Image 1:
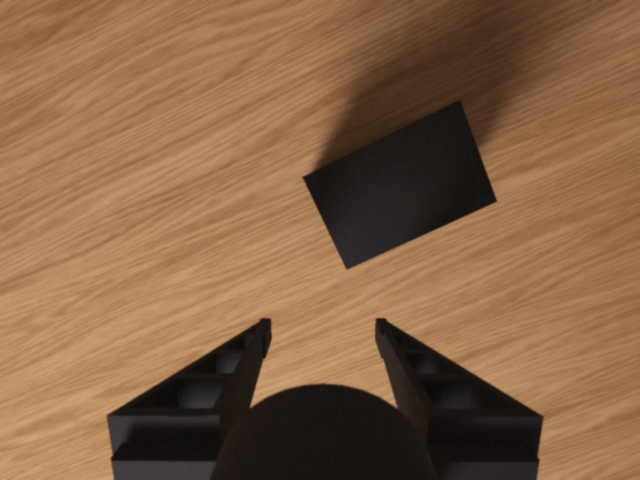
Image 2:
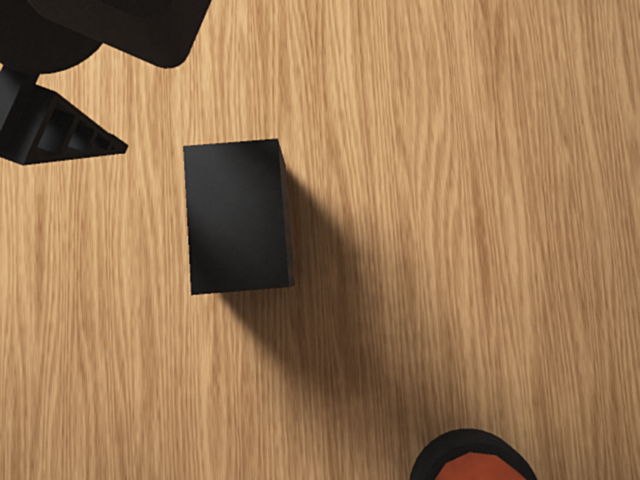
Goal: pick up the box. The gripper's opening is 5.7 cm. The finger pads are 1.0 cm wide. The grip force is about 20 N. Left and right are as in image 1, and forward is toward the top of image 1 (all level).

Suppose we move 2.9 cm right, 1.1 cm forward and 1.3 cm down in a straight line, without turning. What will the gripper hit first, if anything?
Nothing
